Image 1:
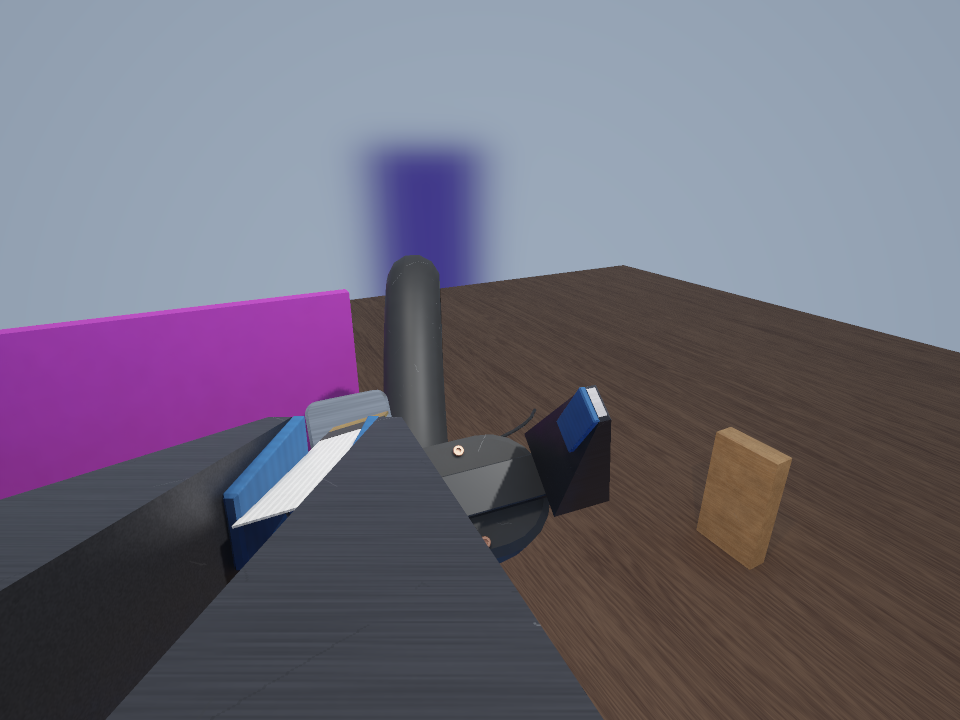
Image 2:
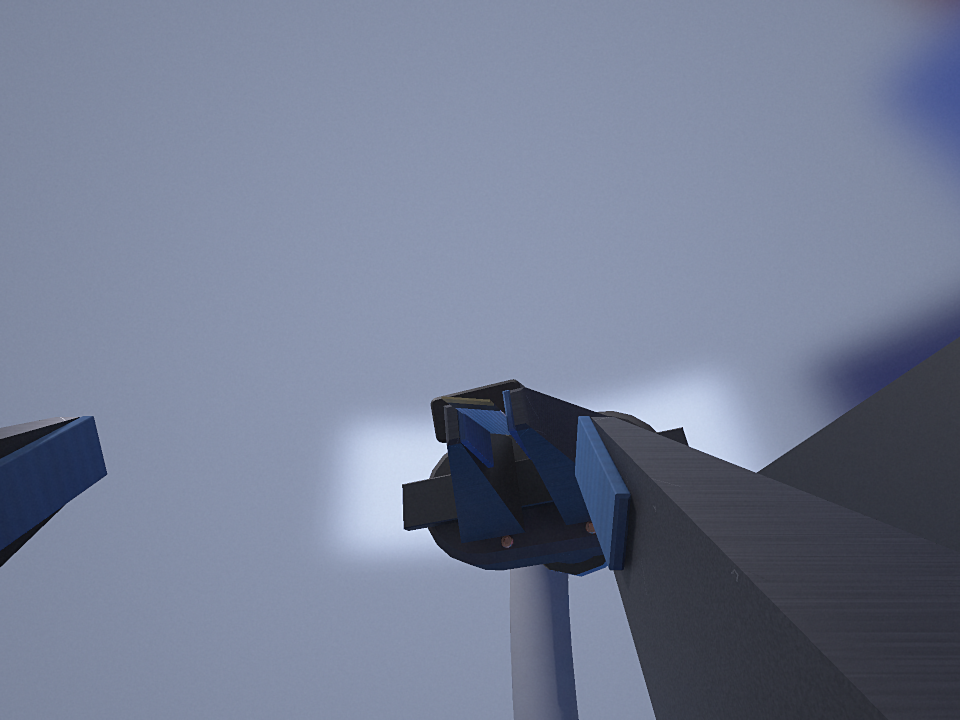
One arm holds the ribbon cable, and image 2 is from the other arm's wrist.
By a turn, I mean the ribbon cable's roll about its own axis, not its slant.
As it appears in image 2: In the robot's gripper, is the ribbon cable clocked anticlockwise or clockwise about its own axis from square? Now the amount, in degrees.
17° clockwise

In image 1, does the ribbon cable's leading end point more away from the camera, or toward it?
away

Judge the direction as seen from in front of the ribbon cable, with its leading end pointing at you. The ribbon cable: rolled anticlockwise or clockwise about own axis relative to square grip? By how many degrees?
17° clockwise

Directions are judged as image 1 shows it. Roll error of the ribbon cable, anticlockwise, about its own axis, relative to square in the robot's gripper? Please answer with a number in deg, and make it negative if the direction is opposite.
17
